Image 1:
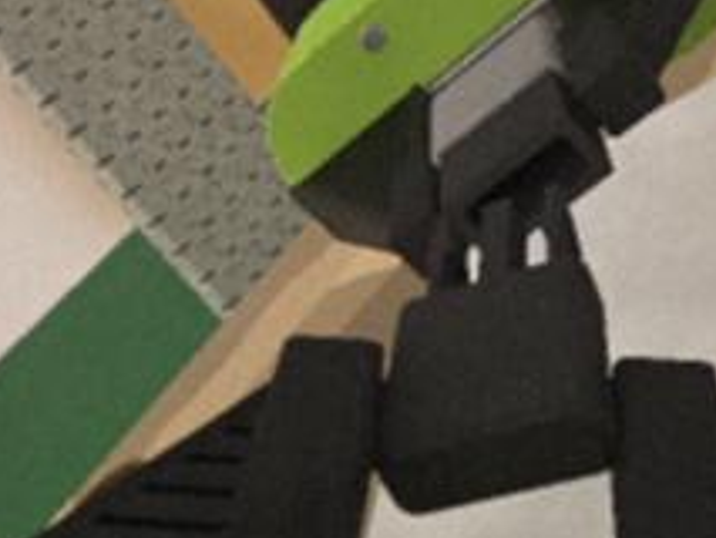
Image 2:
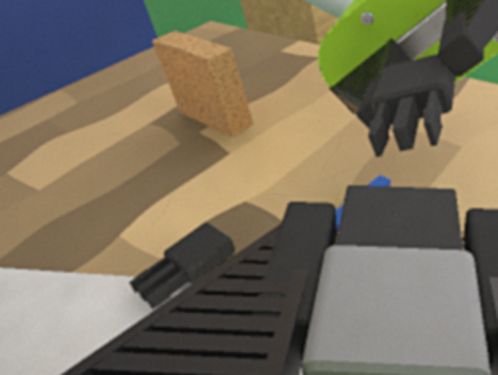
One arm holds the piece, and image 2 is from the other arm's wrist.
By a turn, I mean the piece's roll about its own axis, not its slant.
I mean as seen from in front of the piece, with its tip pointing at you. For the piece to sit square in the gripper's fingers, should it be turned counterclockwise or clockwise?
counterclockwise
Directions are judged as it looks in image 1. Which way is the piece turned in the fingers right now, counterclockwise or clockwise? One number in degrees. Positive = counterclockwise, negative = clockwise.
23
